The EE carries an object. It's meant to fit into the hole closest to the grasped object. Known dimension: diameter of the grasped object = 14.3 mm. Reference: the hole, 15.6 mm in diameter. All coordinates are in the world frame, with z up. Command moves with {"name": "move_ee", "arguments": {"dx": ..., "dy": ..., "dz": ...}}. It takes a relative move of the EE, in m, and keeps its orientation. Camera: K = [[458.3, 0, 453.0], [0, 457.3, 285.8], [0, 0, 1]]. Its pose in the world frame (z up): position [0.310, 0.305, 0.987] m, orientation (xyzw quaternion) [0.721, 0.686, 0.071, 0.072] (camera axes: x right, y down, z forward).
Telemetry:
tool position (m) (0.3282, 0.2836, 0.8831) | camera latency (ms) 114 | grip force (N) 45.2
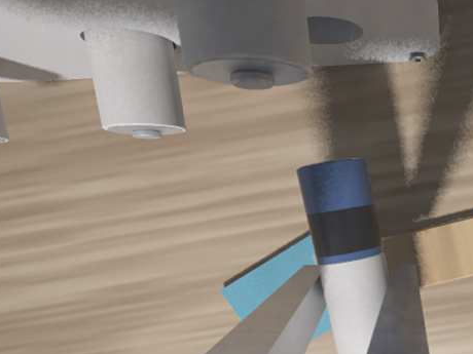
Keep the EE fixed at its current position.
{"name": "move_ee", "arguments": {"dx": 0.0000, "dy": 0.0000, "dz": 0.0000}}

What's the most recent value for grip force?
45.2 N
